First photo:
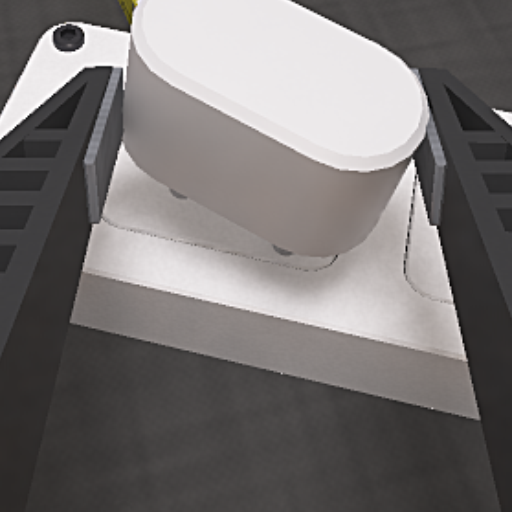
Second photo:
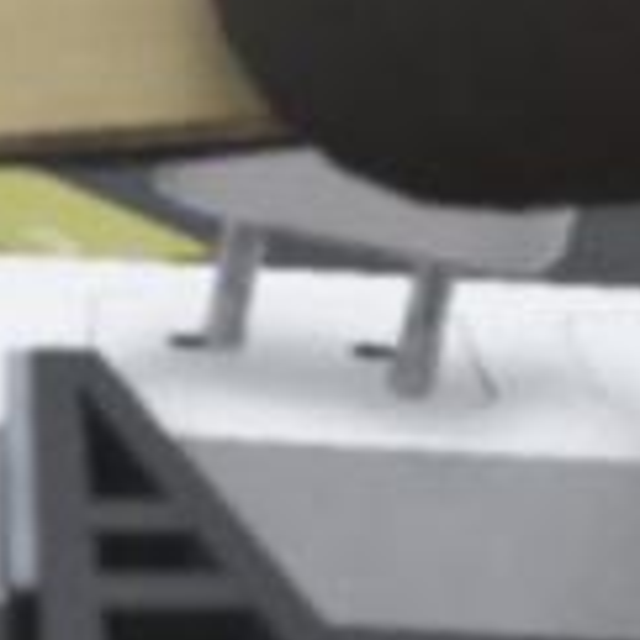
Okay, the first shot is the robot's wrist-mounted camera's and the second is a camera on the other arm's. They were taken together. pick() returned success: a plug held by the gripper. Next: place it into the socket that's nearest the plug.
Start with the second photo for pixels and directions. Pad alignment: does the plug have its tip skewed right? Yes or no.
no

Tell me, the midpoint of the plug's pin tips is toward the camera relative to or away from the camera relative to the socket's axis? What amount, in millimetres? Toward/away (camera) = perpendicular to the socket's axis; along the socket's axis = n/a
toward, 10 mm

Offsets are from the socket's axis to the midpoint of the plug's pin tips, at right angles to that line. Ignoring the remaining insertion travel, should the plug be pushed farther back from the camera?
Yes.

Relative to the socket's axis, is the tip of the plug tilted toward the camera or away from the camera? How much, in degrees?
away, 1°

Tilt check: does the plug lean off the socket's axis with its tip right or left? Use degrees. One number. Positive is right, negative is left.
-7

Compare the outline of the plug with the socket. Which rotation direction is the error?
Clockwise

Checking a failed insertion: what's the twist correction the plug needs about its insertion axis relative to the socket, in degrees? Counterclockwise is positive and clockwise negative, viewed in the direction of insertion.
14°

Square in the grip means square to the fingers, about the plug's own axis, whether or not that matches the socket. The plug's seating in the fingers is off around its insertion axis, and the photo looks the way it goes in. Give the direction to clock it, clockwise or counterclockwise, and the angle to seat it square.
counterclockwise, 26°

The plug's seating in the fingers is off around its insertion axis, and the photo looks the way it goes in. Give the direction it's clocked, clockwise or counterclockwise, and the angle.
clockwise, 26°
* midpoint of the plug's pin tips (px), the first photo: [232, 216]
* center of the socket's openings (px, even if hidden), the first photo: [233, 167]
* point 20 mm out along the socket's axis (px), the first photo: [240, 92]
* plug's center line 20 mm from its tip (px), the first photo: [253, 148]
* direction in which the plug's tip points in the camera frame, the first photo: [-0.18, 0.63, 0.76]
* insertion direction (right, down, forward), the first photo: [-0.07, 0.67, 0.74]
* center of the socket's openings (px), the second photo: [283, 345]
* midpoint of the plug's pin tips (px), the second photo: [313, 368]
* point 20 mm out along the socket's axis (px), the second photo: [299, 161]
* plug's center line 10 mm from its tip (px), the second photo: [333, 276]
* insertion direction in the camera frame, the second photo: [-0.04, 0.95, 0.32]
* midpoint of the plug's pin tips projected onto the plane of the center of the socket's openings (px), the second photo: [312, 382]
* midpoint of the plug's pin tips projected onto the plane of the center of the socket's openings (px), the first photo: [232, 221]
